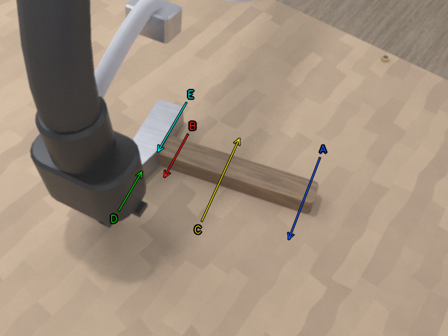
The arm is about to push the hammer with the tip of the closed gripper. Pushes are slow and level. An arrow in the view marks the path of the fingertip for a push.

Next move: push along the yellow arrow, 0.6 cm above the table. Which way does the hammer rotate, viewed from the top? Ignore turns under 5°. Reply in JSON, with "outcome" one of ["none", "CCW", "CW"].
{"outcome": "CCW"}
